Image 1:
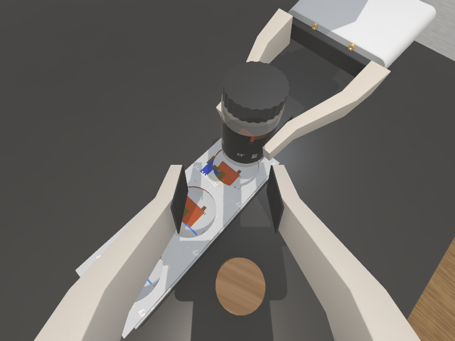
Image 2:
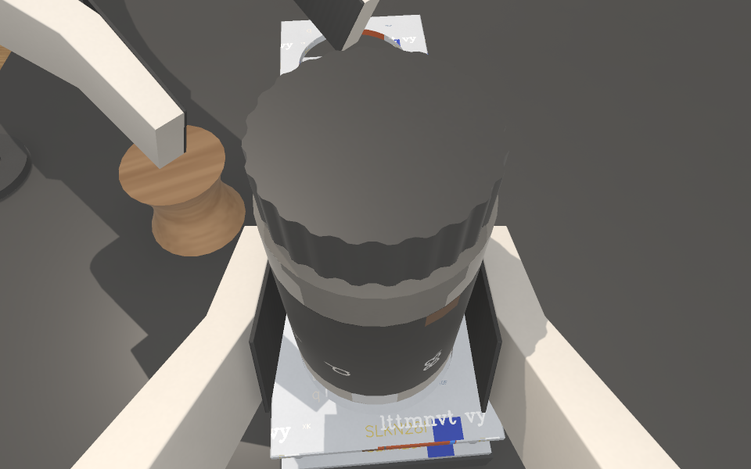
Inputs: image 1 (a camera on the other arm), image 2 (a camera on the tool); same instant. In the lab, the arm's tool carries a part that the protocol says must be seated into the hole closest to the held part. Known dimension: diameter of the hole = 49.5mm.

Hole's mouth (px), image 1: (235, 164)
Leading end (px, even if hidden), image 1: (243, 148)
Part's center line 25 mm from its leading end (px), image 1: (246, 132)
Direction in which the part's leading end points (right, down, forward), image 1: [-0.02, 0.42, 0.91]
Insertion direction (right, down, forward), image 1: [-0.02, 0.42, 0.91]
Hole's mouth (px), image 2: (376, 336)
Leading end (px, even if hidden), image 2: (375, 327)
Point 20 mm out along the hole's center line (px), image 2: (376, 310)
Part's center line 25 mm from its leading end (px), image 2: (375, 285)
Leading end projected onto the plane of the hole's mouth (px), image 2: (375, 360)
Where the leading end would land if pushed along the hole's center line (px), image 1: (241, 160)
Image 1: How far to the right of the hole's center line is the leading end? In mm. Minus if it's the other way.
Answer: 5
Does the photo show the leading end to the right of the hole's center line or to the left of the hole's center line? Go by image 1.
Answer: Right
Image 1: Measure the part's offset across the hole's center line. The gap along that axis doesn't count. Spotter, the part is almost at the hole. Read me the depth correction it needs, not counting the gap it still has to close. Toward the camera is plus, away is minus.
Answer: +6 mm
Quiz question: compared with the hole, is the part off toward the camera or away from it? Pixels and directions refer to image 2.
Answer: Toward it
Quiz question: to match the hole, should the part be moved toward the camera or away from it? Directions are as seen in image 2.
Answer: Away from it
